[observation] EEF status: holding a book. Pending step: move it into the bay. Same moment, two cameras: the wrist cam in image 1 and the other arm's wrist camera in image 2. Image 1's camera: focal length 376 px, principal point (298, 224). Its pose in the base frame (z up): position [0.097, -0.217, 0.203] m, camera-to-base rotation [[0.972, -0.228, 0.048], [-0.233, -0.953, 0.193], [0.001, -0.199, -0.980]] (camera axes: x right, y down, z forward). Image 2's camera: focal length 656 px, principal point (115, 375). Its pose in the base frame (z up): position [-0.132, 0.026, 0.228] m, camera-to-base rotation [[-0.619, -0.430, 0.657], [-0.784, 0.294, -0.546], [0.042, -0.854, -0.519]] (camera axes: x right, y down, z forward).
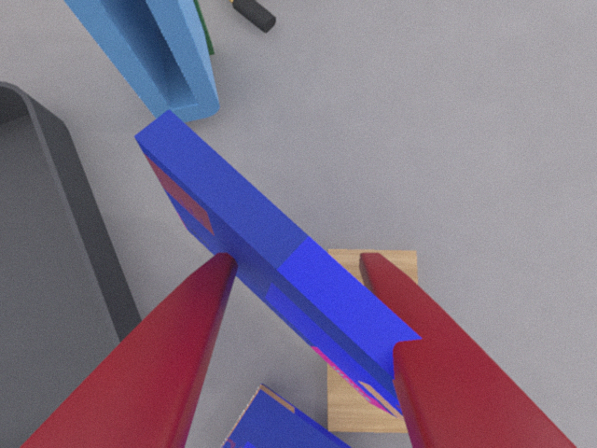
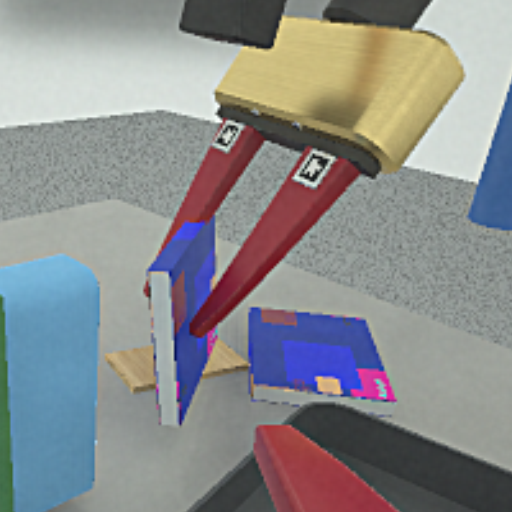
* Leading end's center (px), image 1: (179, 185)
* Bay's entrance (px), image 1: (151, 50)
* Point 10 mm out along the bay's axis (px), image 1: (155, 73)
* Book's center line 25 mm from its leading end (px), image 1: (230, 232)
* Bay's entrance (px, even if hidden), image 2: (75, 378)
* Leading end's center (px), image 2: (164, 352)
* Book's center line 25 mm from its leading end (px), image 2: (176, 331)
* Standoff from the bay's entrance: 53 mm
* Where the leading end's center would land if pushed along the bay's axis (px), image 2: (75, 385)
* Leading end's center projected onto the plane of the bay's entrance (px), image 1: (155, 56)
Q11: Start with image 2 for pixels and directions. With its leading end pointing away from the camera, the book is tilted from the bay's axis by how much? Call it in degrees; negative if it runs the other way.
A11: -29
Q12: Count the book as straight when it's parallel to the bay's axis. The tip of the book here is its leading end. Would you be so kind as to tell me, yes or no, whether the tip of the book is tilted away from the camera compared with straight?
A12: No
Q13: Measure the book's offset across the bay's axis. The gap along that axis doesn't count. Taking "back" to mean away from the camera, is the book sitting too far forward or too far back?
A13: too far back
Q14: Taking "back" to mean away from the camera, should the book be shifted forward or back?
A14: forward
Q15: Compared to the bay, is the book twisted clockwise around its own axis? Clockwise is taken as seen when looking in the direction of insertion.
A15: Yes
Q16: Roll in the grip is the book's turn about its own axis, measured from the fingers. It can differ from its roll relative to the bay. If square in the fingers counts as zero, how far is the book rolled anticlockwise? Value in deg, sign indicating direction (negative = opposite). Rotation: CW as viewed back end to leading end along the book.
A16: -11
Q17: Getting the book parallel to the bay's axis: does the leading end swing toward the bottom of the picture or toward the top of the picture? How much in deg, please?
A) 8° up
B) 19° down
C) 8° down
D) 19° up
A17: D
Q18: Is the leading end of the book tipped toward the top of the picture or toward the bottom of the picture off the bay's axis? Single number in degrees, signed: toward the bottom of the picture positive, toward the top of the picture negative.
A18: 19
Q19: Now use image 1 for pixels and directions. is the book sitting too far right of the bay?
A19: yes
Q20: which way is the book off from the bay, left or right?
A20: right
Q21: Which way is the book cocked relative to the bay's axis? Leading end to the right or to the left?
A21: Left
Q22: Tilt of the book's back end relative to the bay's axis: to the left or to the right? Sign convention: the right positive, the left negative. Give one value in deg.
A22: 33
